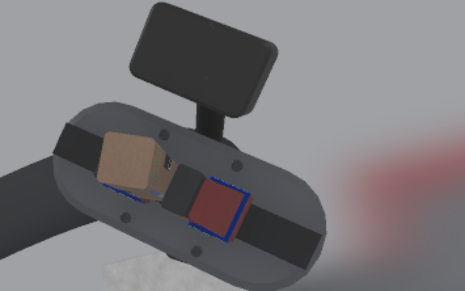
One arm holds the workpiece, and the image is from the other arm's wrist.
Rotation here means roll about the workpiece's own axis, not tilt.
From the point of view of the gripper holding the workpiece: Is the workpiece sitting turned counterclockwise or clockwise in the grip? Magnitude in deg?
15° clockwise
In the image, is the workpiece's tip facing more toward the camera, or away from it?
Toward
